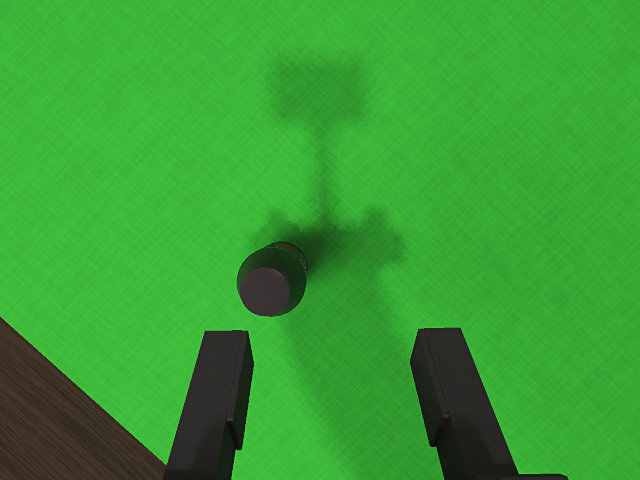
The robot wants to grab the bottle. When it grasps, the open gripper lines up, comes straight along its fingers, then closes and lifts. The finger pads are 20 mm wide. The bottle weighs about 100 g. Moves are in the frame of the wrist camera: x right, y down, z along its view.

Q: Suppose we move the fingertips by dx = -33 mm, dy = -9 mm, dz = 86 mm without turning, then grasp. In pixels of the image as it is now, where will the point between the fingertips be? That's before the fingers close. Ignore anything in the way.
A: (272, 289)

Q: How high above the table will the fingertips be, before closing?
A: 94 mm

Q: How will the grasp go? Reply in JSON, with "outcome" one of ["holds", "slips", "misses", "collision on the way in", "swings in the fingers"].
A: {"outcome": "holds"}
